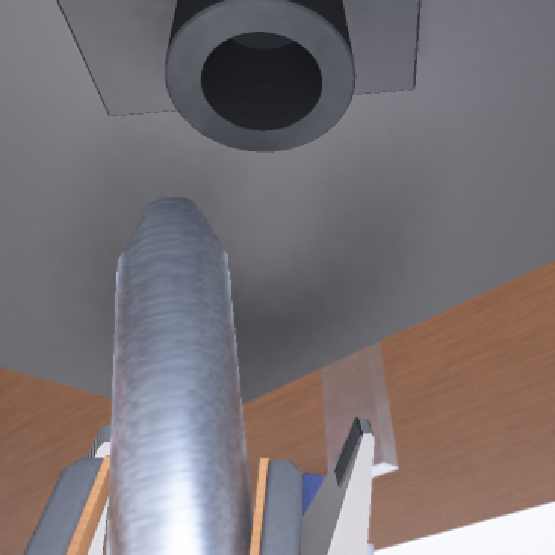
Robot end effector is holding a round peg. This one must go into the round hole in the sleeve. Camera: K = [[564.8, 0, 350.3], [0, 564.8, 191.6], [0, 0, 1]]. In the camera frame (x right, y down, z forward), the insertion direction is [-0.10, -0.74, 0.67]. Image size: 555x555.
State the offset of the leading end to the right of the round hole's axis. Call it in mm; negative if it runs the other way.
-13

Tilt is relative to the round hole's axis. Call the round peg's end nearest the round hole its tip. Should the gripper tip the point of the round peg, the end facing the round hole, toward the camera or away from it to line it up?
Away from it

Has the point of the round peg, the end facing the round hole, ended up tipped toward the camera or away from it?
Toward the camera

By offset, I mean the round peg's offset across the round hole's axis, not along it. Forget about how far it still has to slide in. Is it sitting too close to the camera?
No

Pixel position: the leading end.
[172, 213]

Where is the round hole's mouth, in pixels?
[262, 85]

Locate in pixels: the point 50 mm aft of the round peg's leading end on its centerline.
[182, 535]

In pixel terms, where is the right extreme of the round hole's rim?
[321, 92]

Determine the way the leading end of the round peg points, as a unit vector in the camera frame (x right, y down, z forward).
[-0.21, -0.79, 0.58]

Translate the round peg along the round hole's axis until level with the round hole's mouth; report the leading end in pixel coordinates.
[175, 194]
